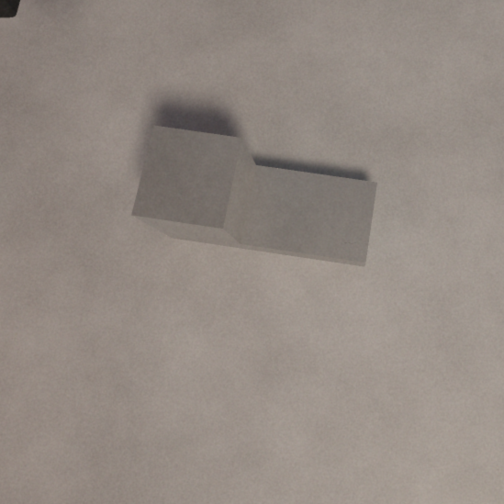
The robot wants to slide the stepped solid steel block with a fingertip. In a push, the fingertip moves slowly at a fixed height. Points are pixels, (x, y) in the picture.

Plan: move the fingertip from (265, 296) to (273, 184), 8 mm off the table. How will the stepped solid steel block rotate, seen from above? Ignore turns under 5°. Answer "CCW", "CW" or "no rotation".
CCW
